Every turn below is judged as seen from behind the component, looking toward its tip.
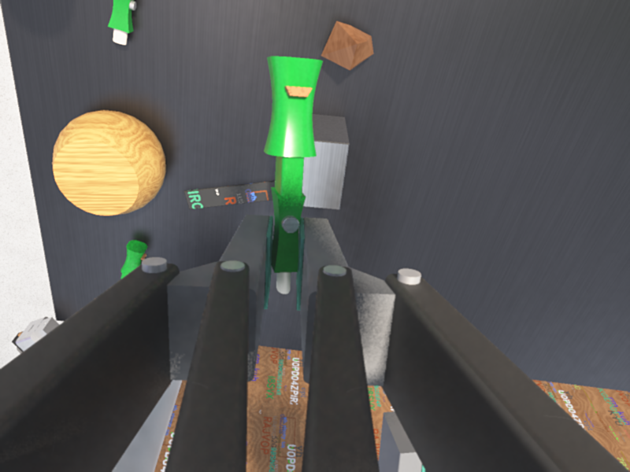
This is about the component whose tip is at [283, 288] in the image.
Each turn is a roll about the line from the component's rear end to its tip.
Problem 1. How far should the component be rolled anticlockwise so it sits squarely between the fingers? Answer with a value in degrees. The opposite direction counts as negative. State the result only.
-11
